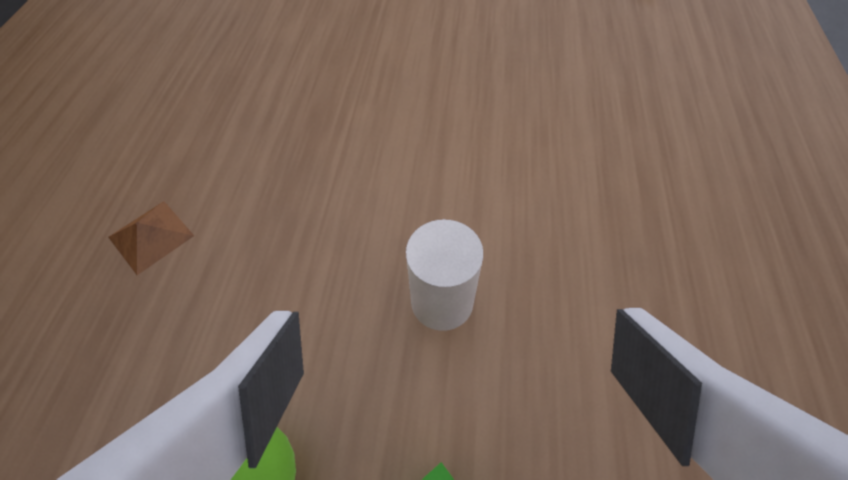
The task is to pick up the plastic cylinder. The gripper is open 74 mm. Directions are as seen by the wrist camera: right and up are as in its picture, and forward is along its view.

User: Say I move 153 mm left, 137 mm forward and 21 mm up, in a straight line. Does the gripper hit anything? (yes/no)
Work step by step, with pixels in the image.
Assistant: Path of the gripper's tip: (456, 341) to (157, 246)
Height above the table: 93 mm to -11 mm
After 173 mm, a finger hits the table at (261, 268).
Answer: yes
